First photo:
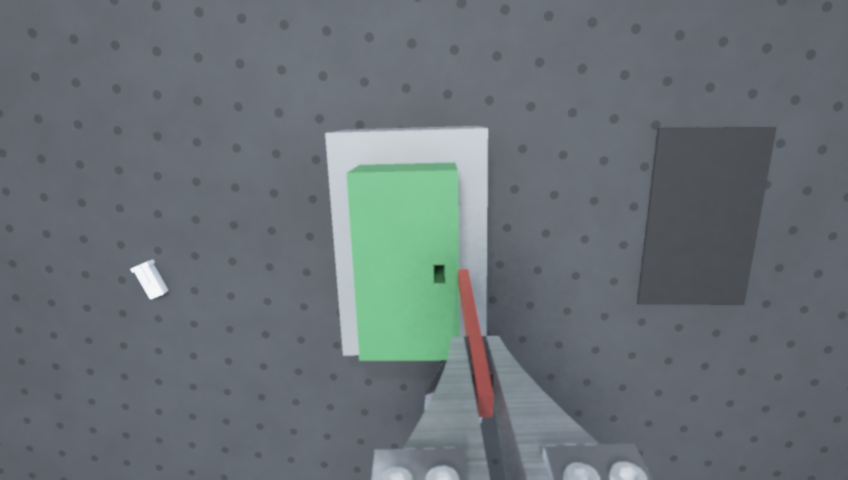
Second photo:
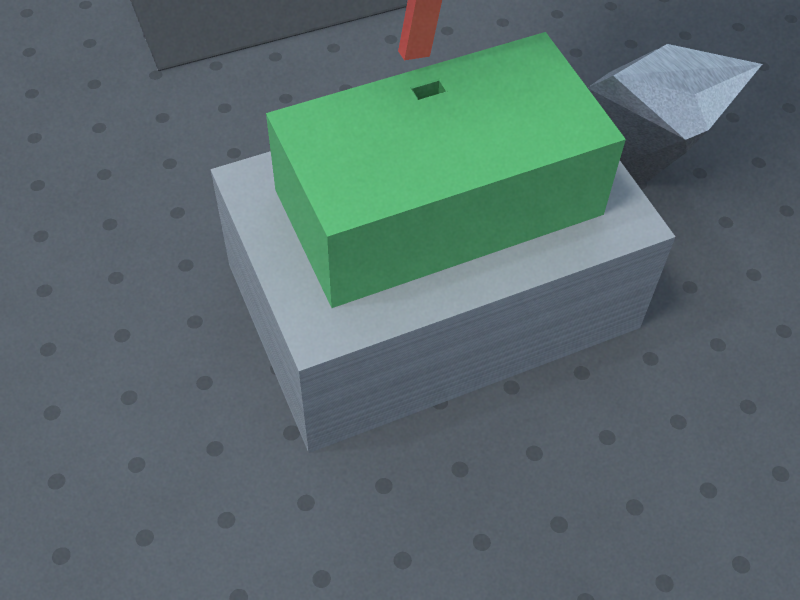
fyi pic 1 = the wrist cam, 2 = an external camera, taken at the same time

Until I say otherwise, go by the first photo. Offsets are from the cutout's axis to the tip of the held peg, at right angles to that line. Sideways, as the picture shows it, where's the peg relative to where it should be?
Too far right
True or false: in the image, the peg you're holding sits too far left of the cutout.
False
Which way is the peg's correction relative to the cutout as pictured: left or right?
Left
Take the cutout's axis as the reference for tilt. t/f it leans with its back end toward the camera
false
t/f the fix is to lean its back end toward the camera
true
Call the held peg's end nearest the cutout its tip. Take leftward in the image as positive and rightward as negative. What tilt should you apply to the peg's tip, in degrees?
-2°
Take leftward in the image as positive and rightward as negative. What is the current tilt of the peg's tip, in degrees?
2°
